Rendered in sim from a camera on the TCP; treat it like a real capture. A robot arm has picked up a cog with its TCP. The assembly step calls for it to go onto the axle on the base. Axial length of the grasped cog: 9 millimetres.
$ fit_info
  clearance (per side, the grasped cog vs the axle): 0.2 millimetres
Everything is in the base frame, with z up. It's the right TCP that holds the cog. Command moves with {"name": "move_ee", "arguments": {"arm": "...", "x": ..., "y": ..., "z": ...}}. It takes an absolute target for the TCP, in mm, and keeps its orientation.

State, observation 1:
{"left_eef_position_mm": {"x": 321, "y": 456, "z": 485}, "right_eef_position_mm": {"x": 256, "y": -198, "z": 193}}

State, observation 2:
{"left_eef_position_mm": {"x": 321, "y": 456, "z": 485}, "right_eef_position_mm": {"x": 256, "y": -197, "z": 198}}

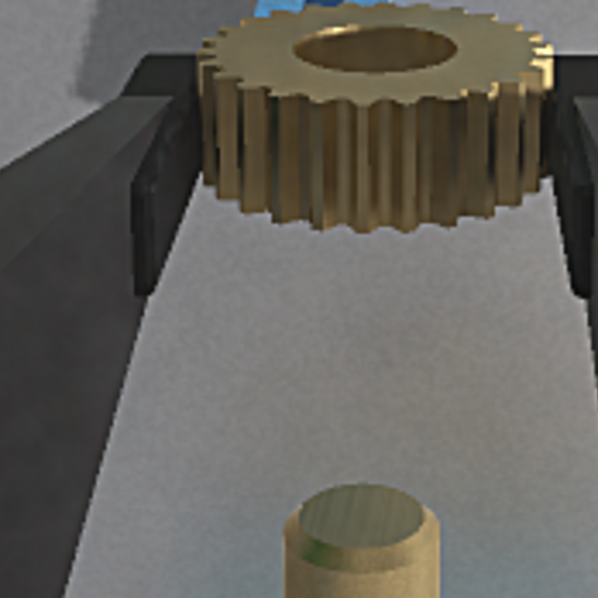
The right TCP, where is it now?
{"x": 256, "y": -197, "z": 198}
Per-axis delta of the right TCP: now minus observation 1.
{"x": 0, "y": 1, "z": 5}
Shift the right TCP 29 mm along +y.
{"name": "move_ee", "arguments": {"arm": "right", "x": 256, "y": -168, "z": 198}}
